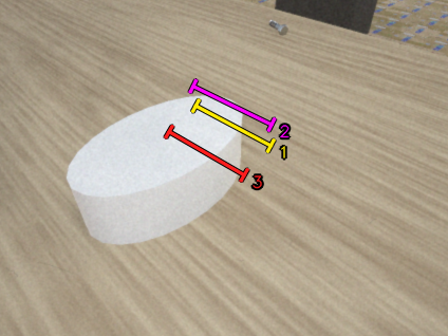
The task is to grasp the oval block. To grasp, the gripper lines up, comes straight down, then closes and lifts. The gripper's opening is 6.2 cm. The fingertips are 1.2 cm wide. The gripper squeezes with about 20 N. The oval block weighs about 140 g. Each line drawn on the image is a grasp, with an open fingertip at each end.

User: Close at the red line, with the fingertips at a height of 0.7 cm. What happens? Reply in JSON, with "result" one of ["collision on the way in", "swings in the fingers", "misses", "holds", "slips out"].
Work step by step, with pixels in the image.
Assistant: Open fingertips: (169, 131) and (244, 175)
Way in: clear.
The fingers overlap it by 2.5 cm from their tips.
Width at the pads: 5.2 cm
Once gripped, the pads press on it about 15° from head-on.
Weight: about 140 g
Center of mass: (166, 162), 2.8 cm horizontally from the middle of where it's gripped
The pads can hold that.
Answer: {"result": "holds"}
